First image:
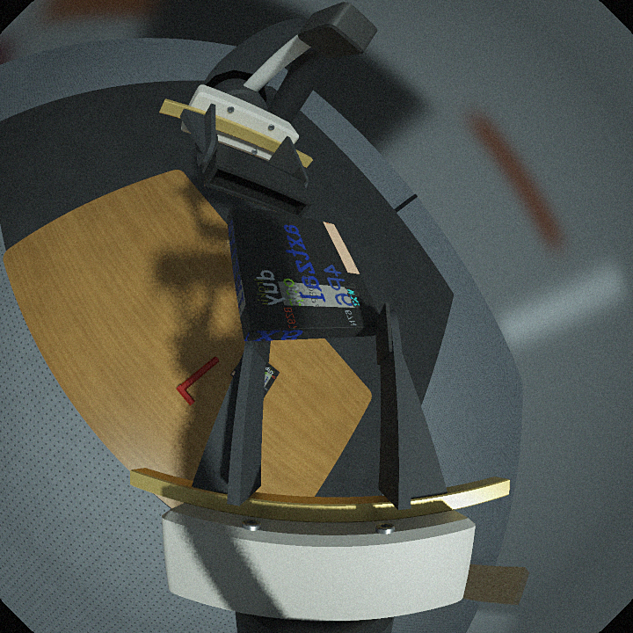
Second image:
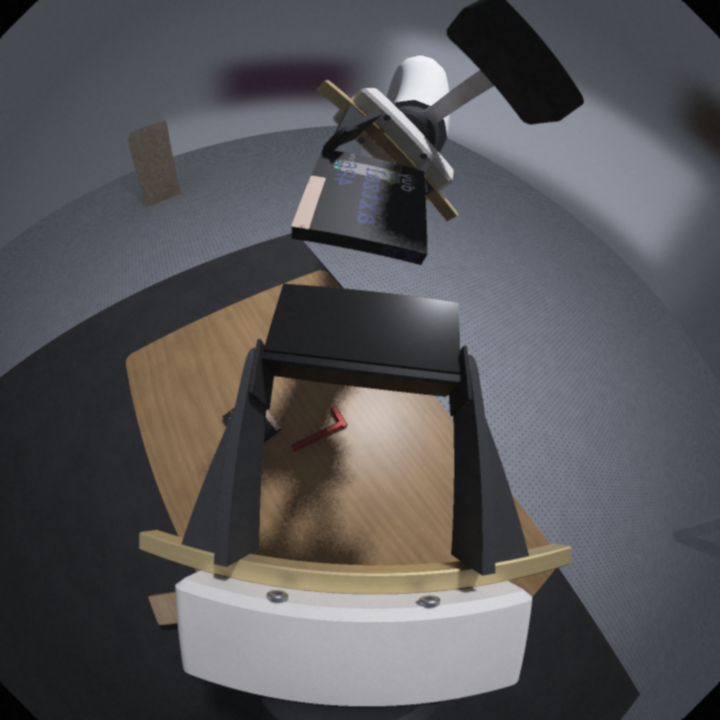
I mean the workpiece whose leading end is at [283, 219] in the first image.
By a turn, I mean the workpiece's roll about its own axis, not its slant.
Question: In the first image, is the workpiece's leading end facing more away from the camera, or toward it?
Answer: away
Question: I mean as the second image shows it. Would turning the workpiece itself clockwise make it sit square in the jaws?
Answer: yes
